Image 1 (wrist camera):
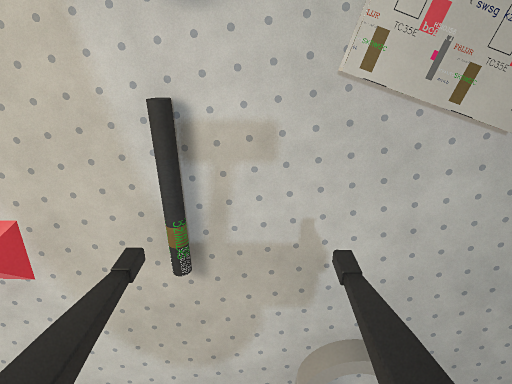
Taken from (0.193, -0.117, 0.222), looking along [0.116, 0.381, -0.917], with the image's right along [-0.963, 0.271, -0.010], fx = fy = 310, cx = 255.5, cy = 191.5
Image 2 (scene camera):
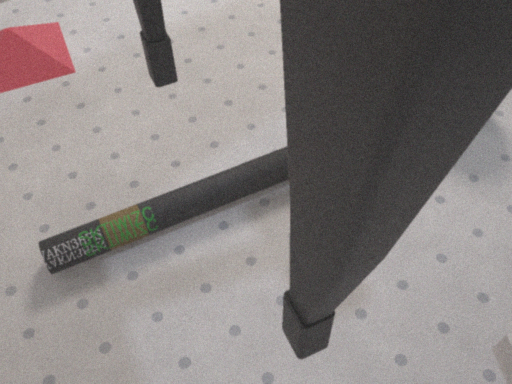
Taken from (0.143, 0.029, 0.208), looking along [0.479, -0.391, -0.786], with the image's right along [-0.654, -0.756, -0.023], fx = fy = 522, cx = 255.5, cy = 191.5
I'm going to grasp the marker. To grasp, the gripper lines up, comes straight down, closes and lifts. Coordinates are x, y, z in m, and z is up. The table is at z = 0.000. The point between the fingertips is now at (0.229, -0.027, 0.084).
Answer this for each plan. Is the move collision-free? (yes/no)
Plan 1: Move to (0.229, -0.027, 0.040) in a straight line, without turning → yes
